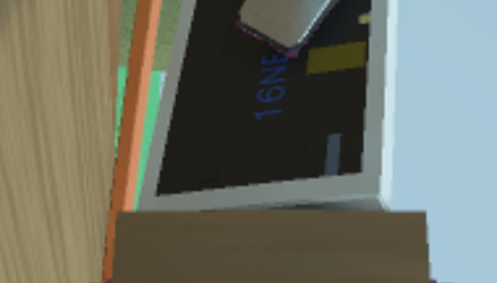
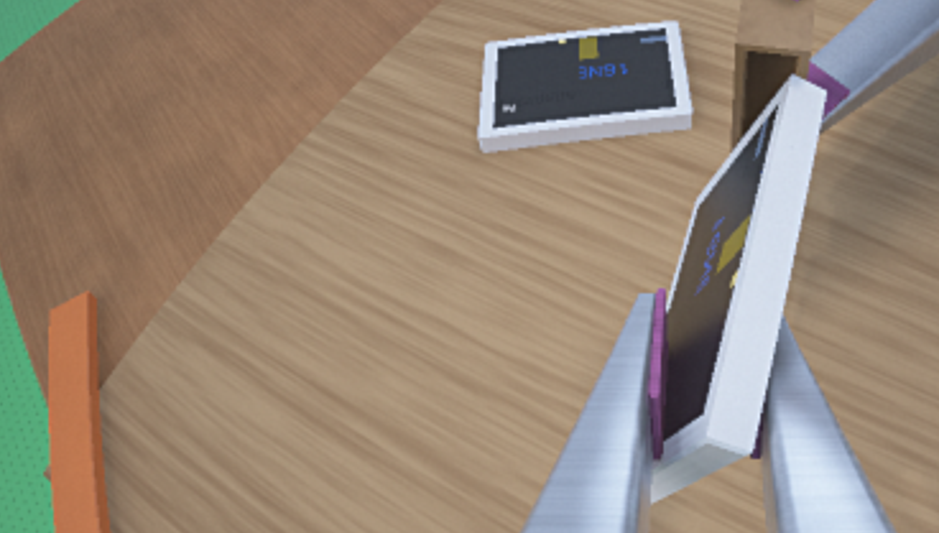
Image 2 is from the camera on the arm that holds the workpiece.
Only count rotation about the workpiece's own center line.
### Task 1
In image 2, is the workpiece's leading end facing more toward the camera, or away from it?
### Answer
away

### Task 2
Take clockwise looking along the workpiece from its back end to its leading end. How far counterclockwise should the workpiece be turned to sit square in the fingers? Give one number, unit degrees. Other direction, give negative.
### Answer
22

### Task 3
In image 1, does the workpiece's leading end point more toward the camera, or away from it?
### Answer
toward
